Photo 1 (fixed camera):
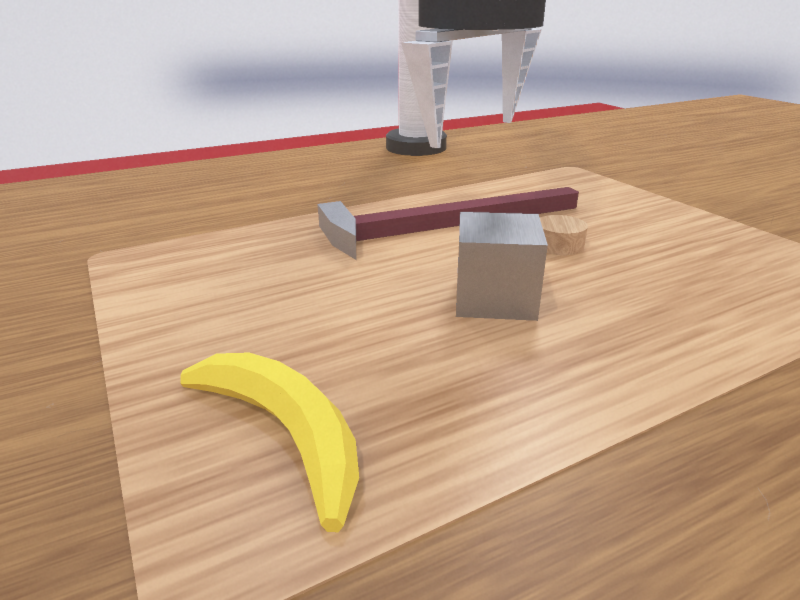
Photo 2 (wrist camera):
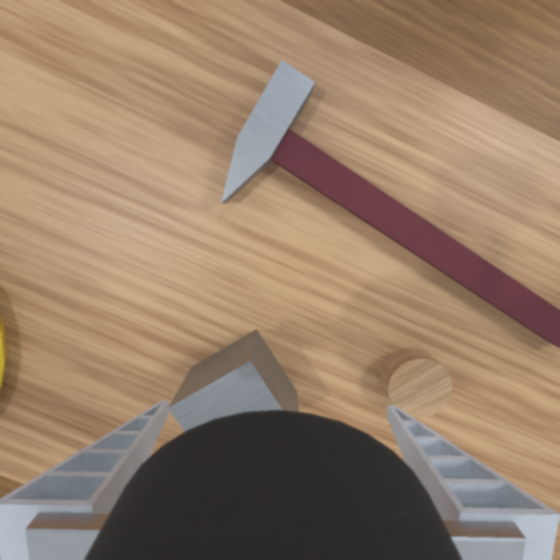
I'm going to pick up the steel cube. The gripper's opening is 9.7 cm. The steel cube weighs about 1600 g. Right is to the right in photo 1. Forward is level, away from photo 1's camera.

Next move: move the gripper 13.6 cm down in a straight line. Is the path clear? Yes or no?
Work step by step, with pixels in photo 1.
Path of the gripper's tip: [474, 133] to [465, 293]
Height above the table: 11.5 cm to -2.1 cm
After 11.7 cm, a finger hits the table at [427, 295].
Answer: No
